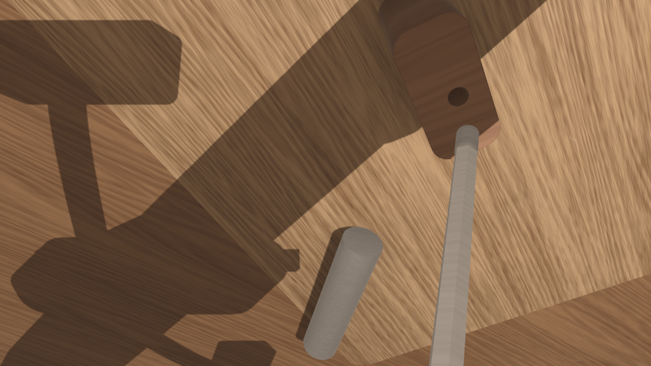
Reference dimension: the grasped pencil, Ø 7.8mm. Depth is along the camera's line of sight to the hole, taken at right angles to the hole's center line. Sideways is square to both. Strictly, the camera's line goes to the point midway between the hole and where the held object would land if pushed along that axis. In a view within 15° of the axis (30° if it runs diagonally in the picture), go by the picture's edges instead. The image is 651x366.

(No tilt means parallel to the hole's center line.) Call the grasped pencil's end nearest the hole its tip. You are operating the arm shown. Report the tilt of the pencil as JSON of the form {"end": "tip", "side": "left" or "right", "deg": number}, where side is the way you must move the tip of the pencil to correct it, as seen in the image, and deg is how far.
{"end": "tip", "side": "left", "deg": 17}

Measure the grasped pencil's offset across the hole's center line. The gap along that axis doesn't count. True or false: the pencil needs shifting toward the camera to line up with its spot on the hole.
True

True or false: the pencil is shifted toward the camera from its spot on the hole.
False

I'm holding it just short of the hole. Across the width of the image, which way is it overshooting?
To the left.
